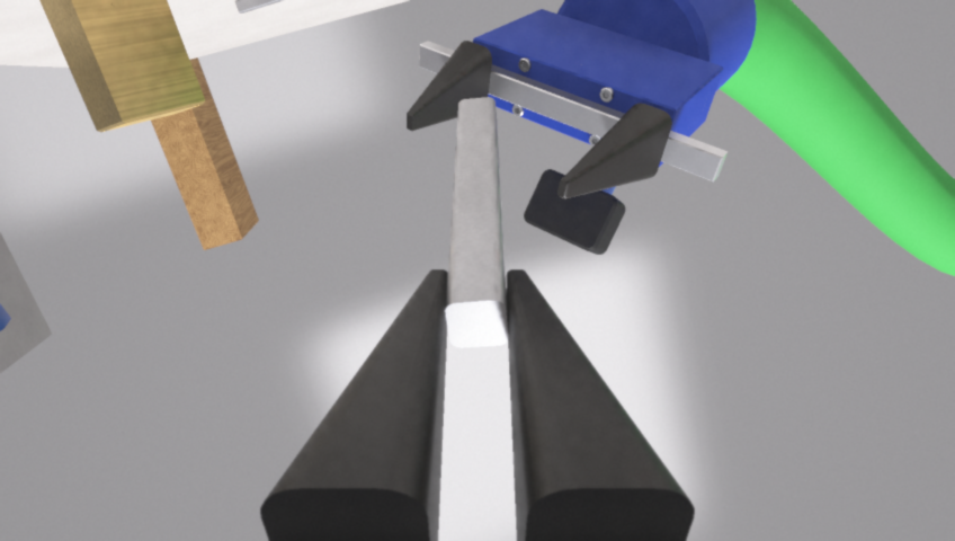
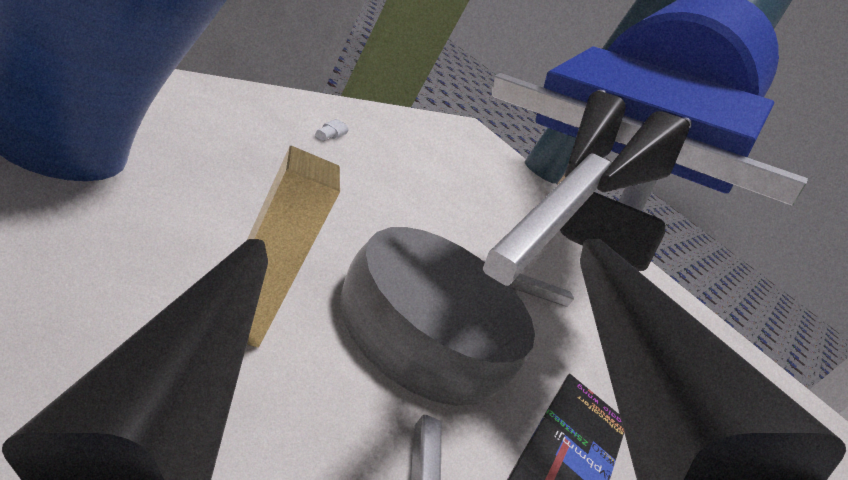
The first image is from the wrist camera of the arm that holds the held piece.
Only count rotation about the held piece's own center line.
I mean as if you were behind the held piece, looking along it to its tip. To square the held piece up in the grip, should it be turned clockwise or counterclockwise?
Clockwise
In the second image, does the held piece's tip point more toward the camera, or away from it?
Toward
